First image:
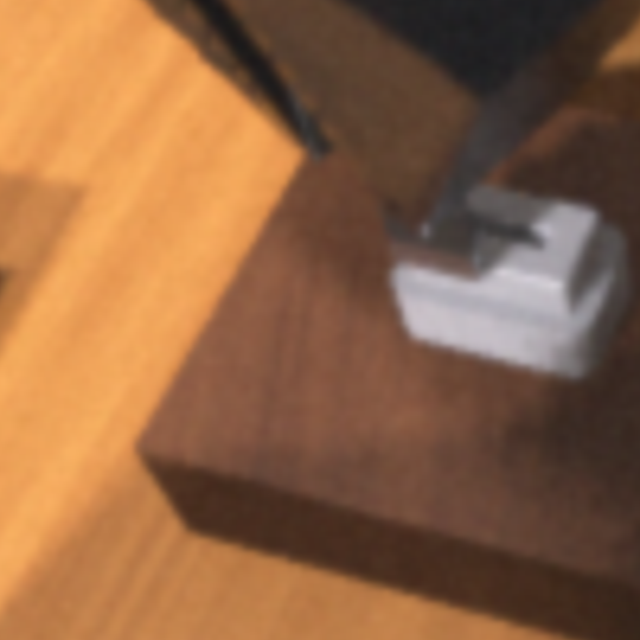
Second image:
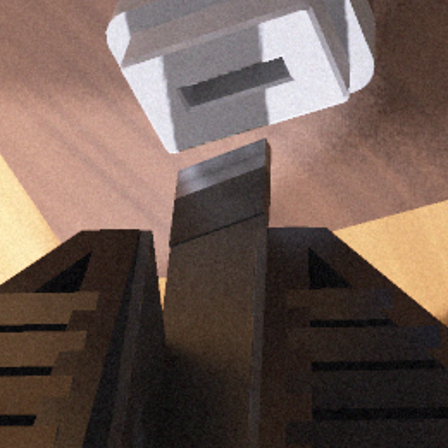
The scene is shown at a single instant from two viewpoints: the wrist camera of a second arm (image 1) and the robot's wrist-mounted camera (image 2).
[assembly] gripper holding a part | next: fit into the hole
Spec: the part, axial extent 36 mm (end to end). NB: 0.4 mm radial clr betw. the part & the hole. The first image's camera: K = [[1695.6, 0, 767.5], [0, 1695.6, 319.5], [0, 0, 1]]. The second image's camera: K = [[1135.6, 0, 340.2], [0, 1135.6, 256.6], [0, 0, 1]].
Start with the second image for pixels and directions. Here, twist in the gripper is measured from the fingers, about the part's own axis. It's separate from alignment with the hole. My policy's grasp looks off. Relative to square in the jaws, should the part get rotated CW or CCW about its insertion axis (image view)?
CW

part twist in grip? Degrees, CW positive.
-23.7°

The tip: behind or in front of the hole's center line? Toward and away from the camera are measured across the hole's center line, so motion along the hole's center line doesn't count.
Behind

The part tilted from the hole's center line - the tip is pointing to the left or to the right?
Left

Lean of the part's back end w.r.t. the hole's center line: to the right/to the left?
Right

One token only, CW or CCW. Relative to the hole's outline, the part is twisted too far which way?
CCW
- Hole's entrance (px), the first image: [501, 228]
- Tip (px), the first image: [439, 268]
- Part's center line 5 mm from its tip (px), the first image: [431, 238]
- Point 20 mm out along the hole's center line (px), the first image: [466, 86]
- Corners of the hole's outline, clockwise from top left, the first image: [461, 210], [549, 231], [542, 247], [453, 225]
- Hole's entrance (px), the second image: [234, 84]
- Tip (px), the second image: [224, 159]
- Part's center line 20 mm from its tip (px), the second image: [212, 322]
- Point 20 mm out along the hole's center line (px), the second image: [203, 240]
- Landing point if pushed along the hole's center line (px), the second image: [224, 156]
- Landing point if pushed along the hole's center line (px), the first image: [440, 270]

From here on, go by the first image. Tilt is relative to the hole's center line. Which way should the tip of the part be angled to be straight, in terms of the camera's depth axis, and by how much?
Toward the camera, 3.4°

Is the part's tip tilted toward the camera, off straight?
No.
